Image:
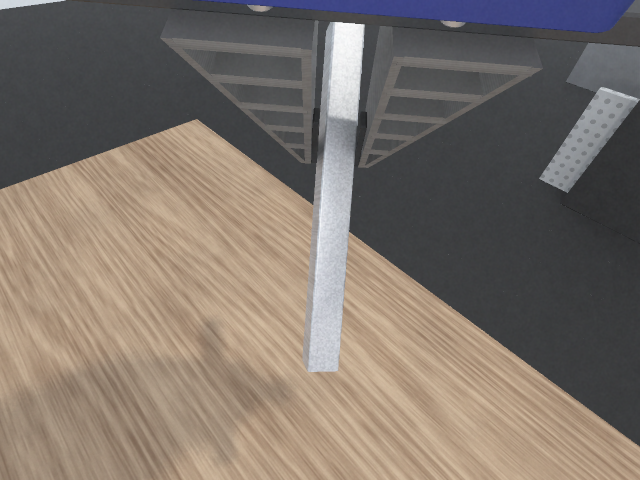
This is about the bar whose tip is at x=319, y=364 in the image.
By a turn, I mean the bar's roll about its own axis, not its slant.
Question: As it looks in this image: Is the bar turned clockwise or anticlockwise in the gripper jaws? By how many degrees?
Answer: 13° anticlockwise
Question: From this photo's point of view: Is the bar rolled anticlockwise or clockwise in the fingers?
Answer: Anticlockwise
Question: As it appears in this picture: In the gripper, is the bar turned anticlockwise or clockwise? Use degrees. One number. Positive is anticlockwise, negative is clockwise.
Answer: +13
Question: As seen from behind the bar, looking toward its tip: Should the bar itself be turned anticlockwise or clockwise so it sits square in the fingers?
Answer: Clockwise
